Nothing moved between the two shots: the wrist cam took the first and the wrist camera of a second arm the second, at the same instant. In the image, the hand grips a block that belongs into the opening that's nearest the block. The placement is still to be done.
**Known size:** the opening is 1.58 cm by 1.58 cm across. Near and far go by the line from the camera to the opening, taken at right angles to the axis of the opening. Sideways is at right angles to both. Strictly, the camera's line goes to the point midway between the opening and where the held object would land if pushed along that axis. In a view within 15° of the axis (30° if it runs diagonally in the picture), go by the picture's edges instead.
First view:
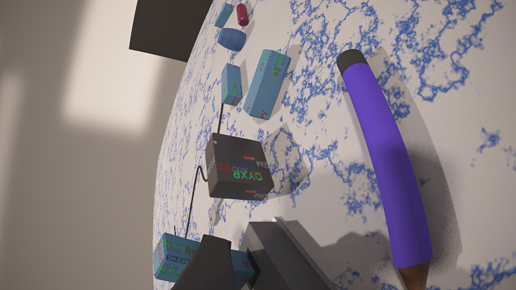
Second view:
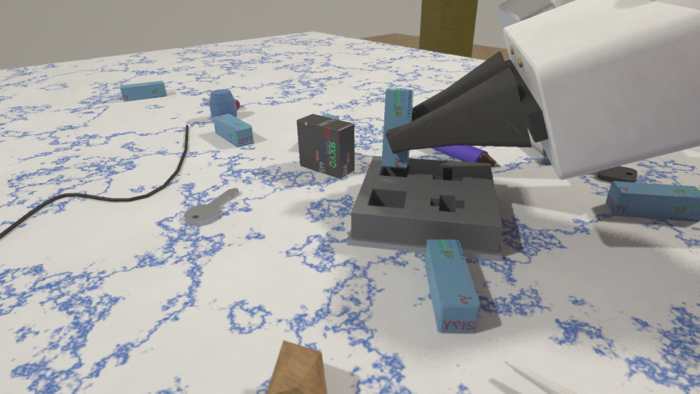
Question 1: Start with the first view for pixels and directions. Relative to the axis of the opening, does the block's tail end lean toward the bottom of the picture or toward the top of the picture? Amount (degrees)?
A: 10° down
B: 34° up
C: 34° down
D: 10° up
D
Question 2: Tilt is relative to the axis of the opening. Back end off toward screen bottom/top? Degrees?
Toward screen top, 10°
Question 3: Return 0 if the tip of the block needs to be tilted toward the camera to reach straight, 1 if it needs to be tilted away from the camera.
0
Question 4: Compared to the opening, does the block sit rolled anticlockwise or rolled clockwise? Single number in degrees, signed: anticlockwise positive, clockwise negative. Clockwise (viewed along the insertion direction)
0
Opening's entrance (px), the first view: (249, 269)
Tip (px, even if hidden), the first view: (243, 271)
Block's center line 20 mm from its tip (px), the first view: (209, 266)
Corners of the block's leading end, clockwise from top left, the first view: (245, 254), (255, 272), (241, 288), (233, 270)
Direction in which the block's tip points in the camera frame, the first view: [0.76, 0.41, 0.50]
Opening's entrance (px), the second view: (395, 170)
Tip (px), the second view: (395, 166)
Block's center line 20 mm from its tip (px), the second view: (397, 133)
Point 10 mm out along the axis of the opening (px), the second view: (395, 155)
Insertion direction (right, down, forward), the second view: [0.02, 0.88, 0.48]
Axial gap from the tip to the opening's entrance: 3.0 mm
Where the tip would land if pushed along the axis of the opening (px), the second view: (395, 170)
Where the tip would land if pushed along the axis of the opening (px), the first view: (248, 271)
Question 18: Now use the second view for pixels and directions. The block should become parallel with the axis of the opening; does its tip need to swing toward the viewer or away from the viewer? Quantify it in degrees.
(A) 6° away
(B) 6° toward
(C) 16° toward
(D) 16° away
D
